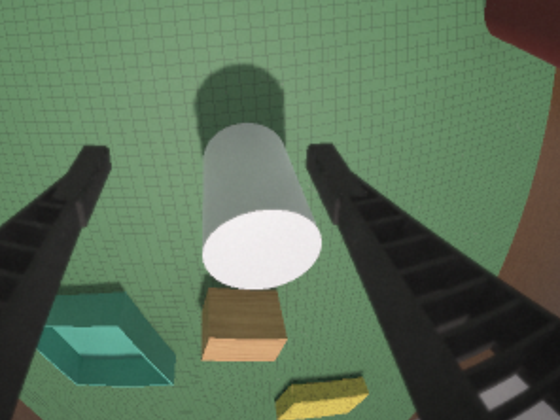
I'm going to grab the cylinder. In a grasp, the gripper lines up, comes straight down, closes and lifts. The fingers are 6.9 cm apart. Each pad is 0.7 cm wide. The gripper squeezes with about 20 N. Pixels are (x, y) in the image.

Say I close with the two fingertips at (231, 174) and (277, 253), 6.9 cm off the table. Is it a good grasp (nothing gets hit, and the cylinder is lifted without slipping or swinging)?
Yes
